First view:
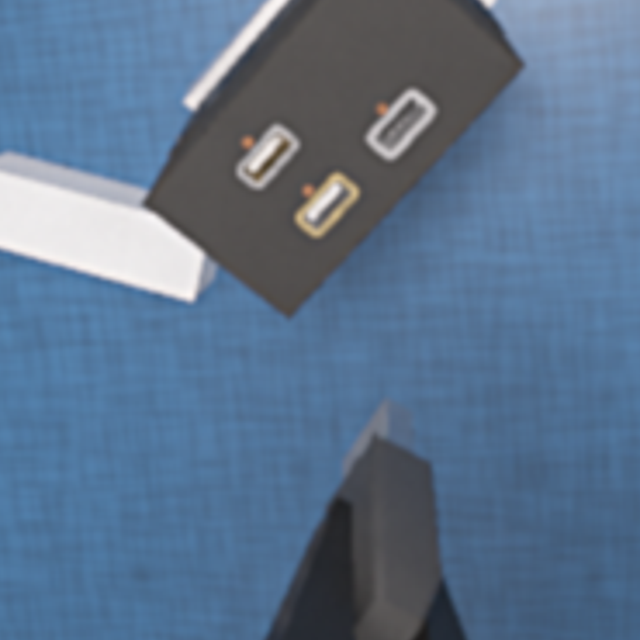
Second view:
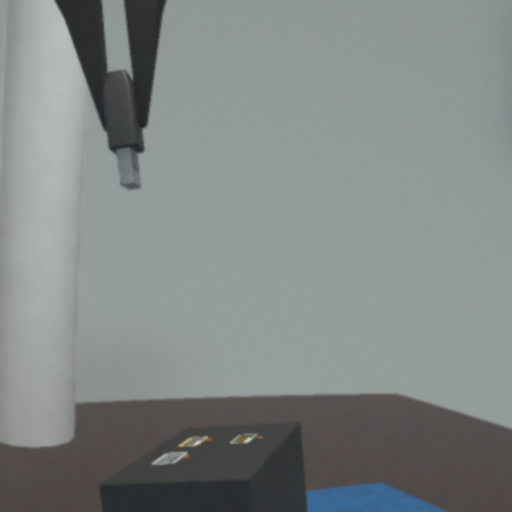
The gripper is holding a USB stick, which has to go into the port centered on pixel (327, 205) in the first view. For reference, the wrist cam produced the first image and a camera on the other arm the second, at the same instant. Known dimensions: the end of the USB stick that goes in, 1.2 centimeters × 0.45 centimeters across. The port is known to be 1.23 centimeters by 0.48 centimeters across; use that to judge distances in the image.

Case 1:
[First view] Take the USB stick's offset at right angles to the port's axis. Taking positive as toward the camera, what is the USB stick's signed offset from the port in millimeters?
-3.3 mm
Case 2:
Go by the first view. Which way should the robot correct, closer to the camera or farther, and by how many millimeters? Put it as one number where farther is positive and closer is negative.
-3.3 mm
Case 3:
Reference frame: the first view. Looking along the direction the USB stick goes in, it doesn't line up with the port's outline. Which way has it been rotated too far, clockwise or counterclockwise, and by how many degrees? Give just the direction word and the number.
counterclockwise 10
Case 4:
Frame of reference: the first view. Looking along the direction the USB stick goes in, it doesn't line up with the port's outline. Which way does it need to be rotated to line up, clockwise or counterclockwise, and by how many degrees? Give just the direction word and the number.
clockwise 10
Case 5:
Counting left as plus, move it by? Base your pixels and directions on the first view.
10.0 mm
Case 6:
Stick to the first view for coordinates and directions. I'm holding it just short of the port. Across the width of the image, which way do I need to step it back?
To the left.
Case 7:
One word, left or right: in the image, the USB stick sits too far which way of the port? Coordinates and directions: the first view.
right
